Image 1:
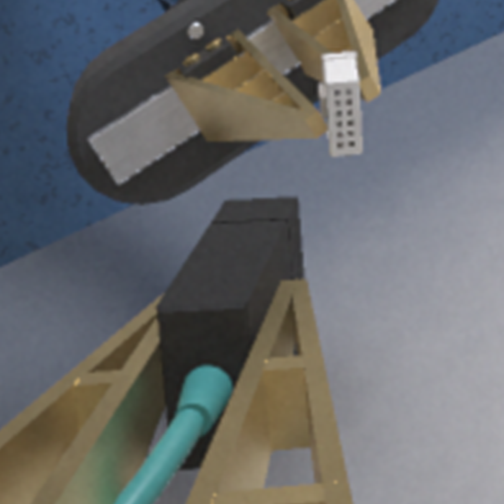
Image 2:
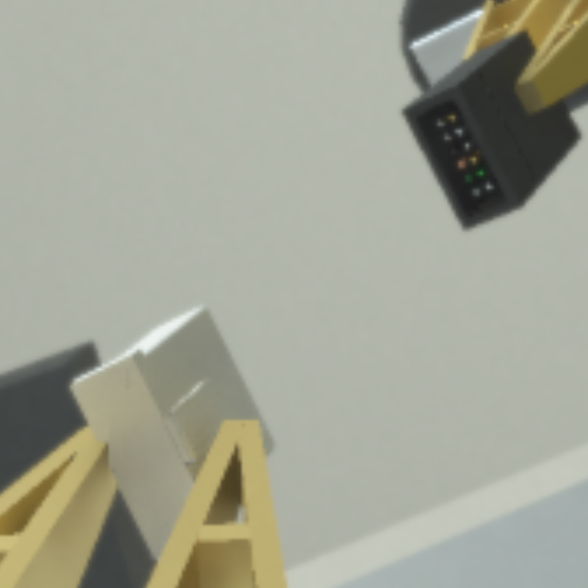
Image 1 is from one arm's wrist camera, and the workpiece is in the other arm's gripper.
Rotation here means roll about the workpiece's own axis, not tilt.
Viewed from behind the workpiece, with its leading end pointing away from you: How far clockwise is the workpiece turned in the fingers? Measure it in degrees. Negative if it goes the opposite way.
-26
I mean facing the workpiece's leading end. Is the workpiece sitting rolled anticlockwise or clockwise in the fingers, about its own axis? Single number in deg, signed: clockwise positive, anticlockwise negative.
26
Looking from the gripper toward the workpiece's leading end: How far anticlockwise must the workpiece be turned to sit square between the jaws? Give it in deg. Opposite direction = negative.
-26
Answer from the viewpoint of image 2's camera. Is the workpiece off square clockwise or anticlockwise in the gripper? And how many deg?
anticlockwise, 26°
